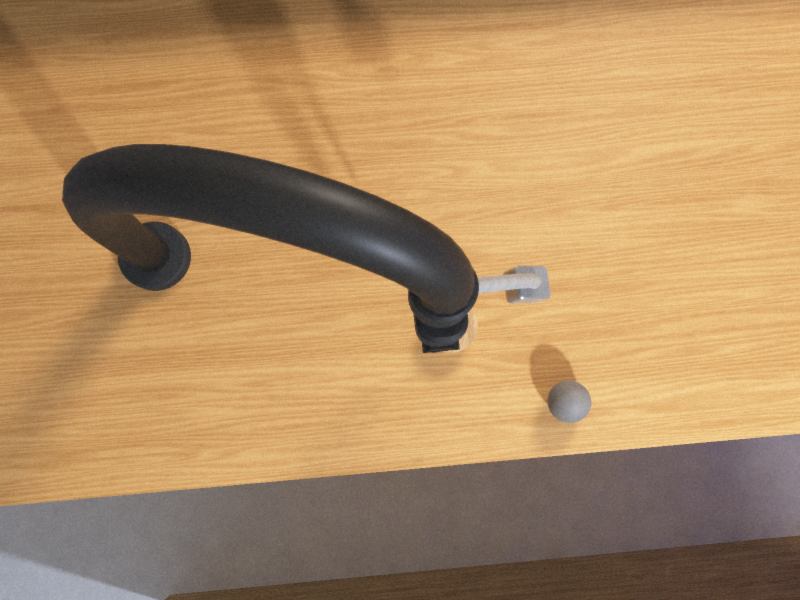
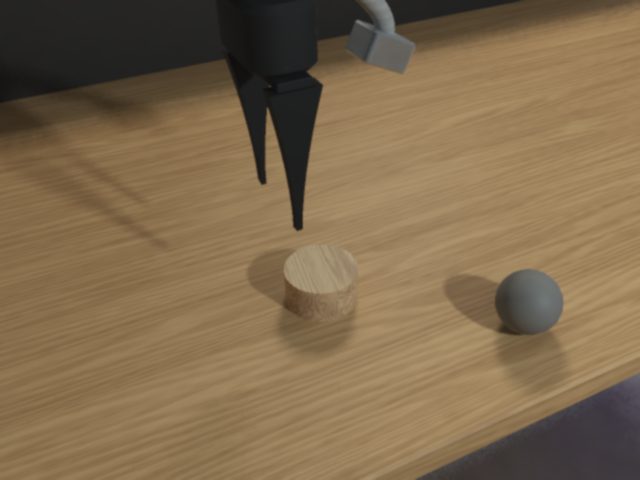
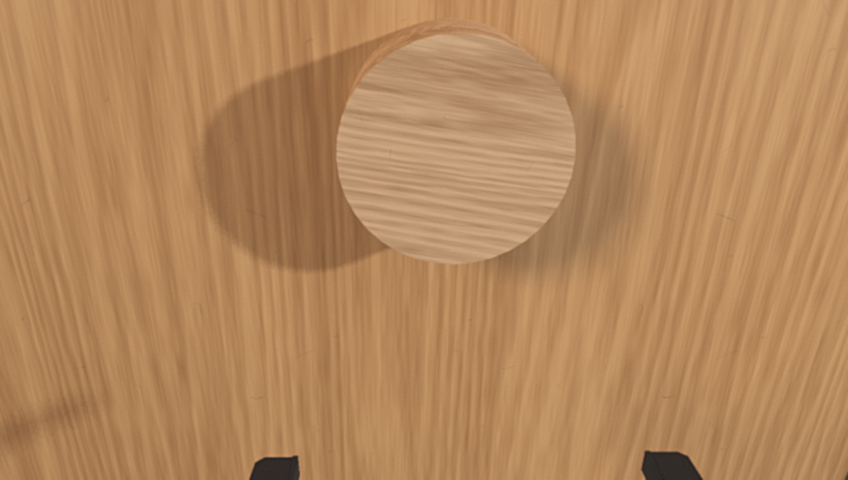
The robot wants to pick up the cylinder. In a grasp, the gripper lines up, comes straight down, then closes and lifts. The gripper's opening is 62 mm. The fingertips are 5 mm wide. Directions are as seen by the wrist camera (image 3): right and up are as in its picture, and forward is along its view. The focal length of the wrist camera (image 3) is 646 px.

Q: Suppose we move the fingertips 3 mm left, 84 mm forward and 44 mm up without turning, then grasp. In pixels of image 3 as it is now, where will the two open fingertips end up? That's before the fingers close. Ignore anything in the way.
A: [343, 226] and [543, 225]

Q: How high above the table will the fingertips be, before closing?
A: 14 mm

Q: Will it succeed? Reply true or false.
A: false

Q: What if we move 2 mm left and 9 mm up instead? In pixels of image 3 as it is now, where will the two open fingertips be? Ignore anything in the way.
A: [285, 413] and [629, 409]

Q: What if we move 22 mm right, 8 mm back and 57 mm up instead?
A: [422, 139] and [790, 140]
